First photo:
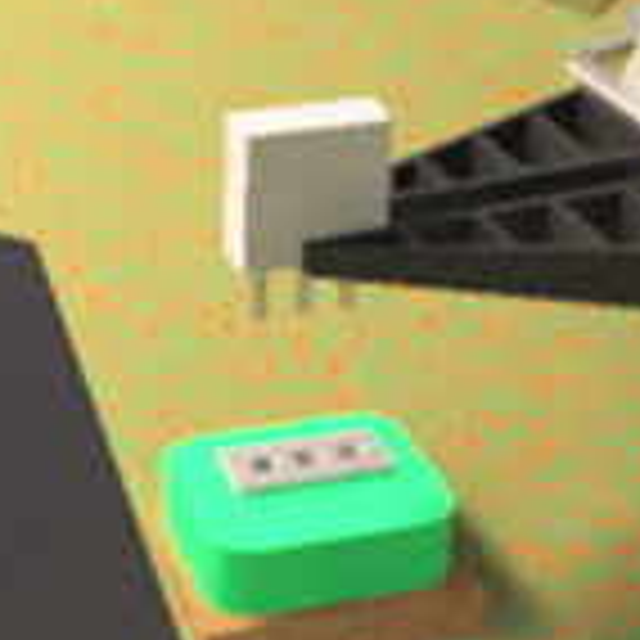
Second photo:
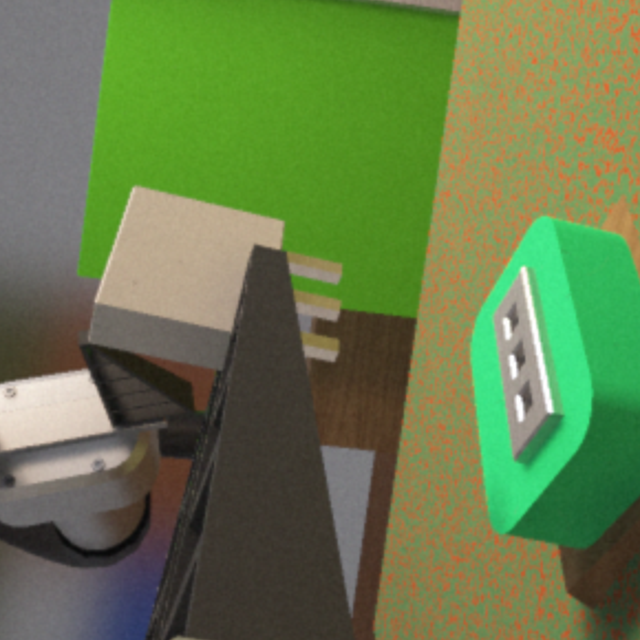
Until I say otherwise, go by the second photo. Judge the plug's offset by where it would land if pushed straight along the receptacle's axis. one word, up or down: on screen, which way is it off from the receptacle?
up

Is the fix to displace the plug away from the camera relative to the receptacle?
No
